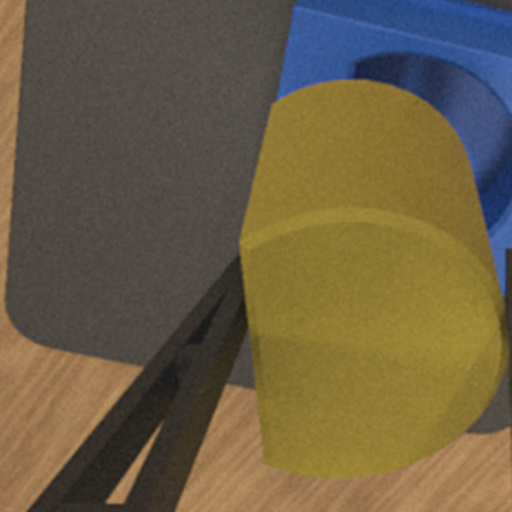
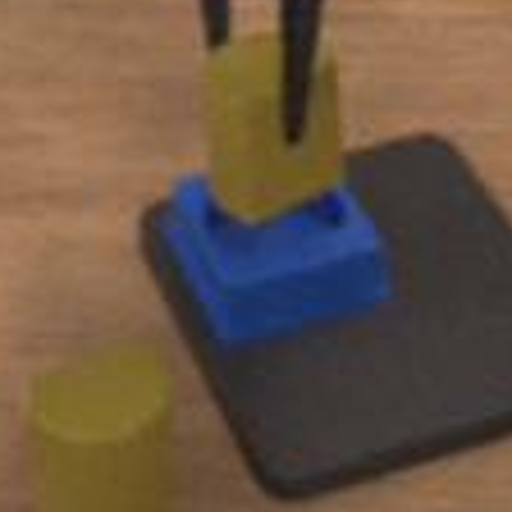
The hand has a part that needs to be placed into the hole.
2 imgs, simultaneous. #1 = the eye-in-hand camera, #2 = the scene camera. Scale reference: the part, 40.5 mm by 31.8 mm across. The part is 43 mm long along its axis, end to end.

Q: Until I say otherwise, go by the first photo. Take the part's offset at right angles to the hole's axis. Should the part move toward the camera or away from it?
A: away
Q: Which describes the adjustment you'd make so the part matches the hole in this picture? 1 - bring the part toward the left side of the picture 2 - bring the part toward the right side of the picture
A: 2
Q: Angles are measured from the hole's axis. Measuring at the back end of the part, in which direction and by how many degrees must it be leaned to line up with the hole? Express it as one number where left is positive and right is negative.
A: +7°
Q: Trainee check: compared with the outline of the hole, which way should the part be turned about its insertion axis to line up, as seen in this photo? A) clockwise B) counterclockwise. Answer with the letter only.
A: A
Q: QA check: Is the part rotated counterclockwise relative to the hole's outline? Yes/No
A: Yes
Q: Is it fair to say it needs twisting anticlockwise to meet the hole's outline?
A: No
